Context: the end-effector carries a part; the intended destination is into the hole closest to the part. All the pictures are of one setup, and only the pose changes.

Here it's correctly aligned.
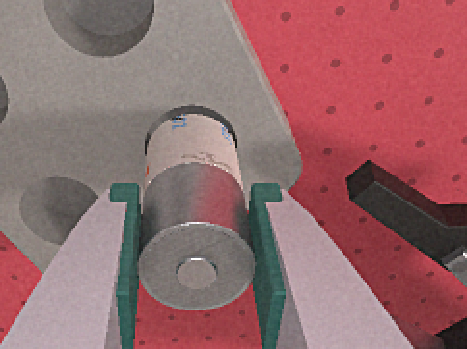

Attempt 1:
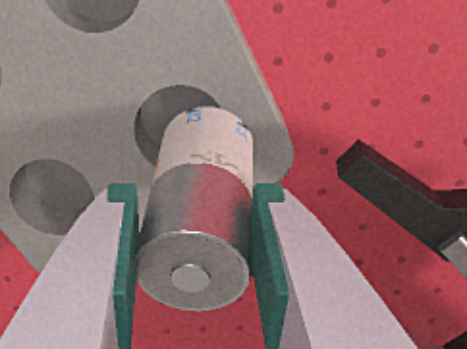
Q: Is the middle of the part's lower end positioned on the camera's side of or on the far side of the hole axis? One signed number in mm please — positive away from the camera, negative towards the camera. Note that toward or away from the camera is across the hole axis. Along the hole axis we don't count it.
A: 1.8

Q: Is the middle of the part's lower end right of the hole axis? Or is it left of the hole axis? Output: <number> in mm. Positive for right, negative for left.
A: 8.1

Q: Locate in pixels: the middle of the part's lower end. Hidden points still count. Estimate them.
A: [207, 146]

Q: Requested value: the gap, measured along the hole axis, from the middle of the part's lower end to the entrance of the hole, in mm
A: 5.6 mm

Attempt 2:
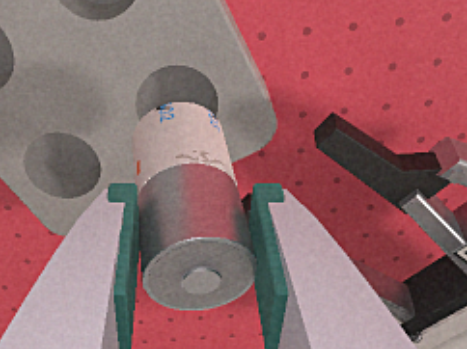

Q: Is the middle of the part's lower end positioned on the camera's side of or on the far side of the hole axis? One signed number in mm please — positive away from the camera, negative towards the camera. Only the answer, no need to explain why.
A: -3.1

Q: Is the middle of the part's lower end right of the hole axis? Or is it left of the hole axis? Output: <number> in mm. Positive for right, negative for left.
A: 0.2

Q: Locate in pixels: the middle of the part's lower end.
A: [177, 140]

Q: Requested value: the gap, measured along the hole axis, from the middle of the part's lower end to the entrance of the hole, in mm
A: 29.4 mm

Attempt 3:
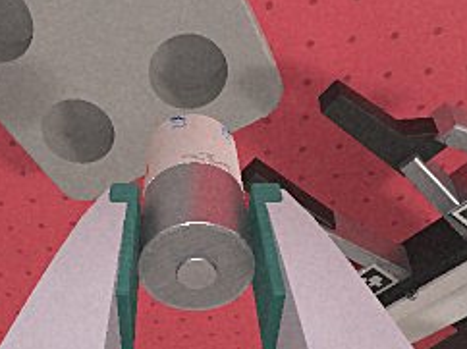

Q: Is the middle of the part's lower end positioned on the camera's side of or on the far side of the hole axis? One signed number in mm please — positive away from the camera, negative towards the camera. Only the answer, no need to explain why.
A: 4.5

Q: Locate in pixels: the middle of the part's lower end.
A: [191, 154]

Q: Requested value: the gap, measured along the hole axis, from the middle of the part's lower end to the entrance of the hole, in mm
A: 44.4 mm

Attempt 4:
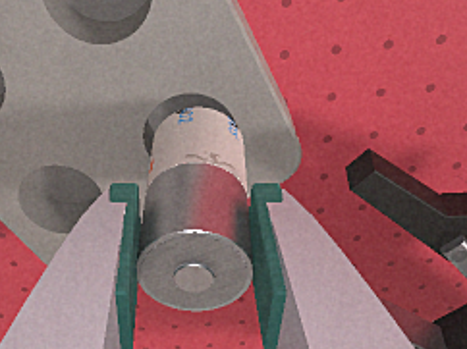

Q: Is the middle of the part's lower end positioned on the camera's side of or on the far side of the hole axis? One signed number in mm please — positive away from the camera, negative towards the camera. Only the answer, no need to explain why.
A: 0.7

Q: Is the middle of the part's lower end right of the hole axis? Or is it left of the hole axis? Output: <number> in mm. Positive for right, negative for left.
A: 2.2

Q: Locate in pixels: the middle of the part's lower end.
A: [198, 146]

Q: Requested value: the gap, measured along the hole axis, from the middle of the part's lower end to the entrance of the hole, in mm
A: 4.6 mm

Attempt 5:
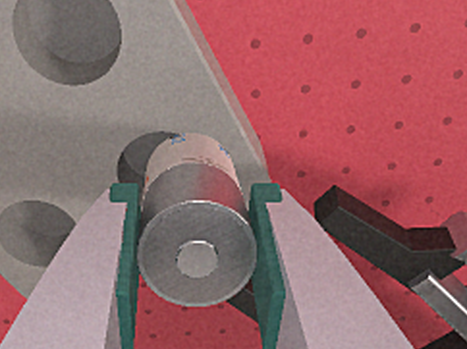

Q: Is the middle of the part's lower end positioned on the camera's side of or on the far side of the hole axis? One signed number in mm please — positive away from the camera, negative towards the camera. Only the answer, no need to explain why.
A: -0.6

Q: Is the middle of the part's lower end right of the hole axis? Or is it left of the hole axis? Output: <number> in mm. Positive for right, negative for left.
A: 8.2

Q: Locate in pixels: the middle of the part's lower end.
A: [189, 175]

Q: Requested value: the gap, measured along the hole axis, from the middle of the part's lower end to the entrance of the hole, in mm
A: 2.3 mm
